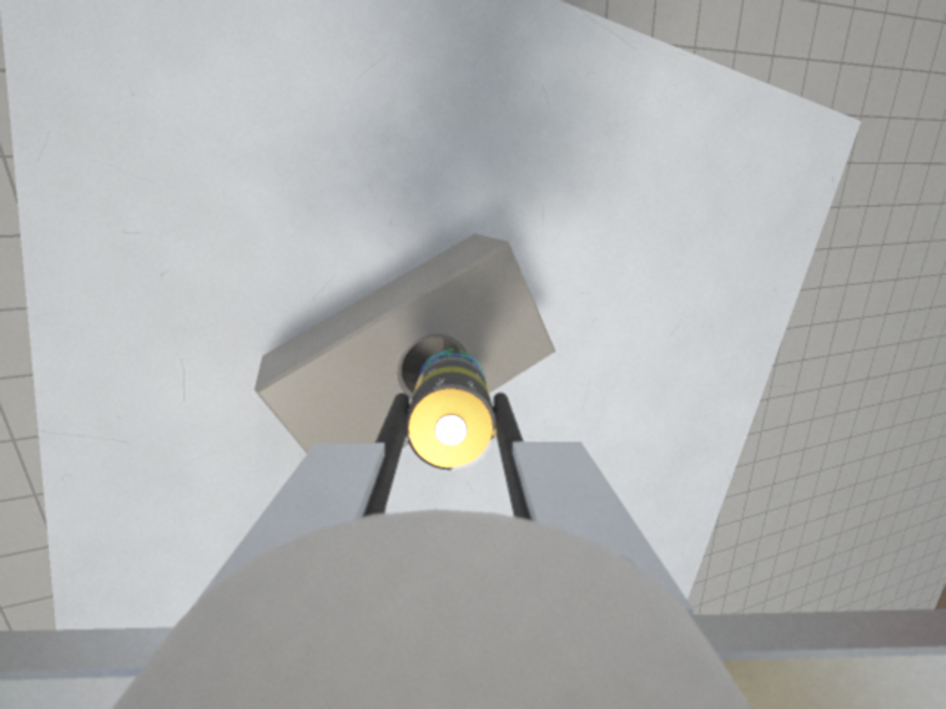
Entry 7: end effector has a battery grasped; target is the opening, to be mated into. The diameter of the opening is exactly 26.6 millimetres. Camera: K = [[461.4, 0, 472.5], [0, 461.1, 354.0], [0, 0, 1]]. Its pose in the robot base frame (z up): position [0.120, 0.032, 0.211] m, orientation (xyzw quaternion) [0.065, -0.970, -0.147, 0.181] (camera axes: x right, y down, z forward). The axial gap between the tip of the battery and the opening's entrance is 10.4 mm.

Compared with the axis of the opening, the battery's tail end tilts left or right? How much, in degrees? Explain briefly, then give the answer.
Tip at x=452, y=381
50 mm back along its center line: x=450, y=428
If it were straight, that would be at x=502, y=443
The difference has a component of 49.0 px left
At about 3.31 px/mm, that's 49.0 / 3.31 = 14.8 mm
Its tail end leans asin(14.8 / 50) = 17° that way, so its tip points right
Answer: 17° left
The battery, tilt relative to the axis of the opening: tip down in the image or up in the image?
Down
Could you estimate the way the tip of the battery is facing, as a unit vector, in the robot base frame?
[-0.31, 0.06, -0.95]
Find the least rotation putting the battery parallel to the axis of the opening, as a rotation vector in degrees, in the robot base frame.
[-4, -18, 0]
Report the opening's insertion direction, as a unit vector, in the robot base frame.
[0.00, 0.00, -1.00]
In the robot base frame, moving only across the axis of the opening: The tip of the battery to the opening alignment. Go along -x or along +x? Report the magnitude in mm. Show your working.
Move right ≈ -4.4 mm, along [-0.98, -0.19, 0.00]
Move down in the image ≈ -1.5 mm, along [-0.19, 0.98, 0.00]
x: -4.4 × -0.98 + -1.5 × -0.19 = 4.6 mm
Answer: 4.6 mm +x
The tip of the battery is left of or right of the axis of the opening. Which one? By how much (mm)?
4.4 mm right
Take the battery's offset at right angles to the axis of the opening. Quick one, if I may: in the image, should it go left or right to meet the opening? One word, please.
left
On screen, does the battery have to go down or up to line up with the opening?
Up
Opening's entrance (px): x=434, y=370
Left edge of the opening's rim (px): x=402, y=374
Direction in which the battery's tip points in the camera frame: [-0.04, -0.21, 0.98]
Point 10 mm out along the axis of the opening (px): x=441, y=378
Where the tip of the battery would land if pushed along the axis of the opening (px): x=445, y=372
